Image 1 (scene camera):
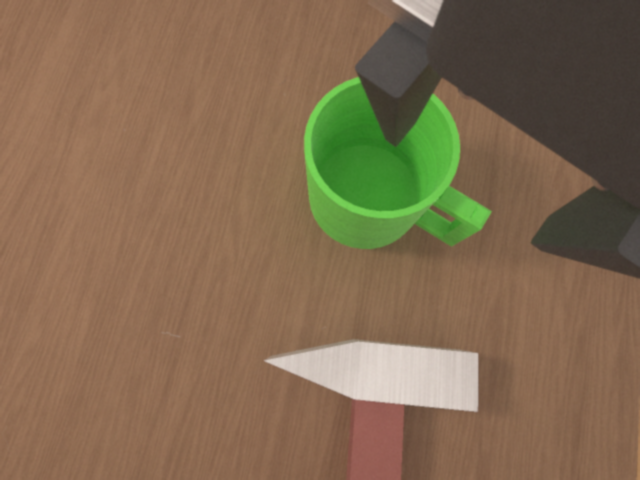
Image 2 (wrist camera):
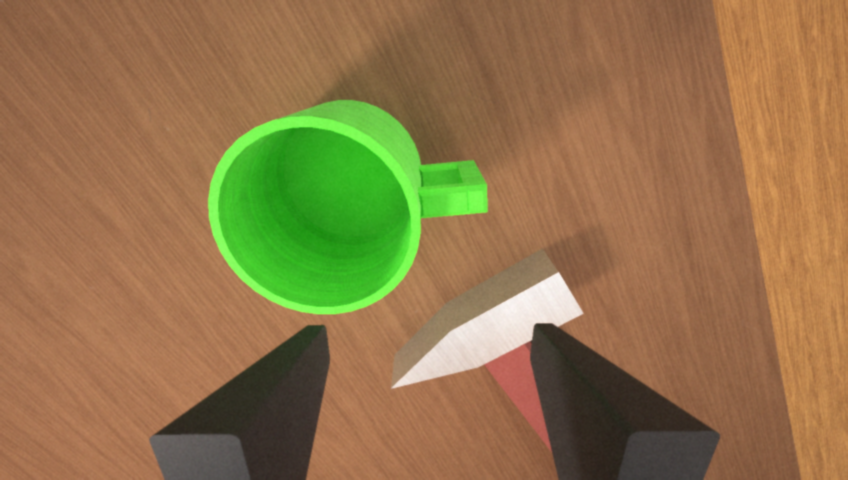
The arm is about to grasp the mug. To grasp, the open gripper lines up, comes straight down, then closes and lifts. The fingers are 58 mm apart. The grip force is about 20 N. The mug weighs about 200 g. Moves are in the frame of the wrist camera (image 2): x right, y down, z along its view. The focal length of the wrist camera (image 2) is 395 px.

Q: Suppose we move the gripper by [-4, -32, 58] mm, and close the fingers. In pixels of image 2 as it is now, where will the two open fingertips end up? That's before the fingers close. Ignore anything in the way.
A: [351, 233] and [485, 232]

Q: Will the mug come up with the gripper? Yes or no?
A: Yes

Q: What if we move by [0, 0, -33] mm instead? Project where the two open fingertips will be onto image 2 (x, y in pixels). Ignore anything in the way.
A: [288, 386] and [576, 383]

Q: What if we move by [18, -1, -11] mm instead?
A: [387, 348] and [613, 347]

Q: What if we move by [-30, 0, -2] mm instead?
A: [218, 345] and [425, 343]
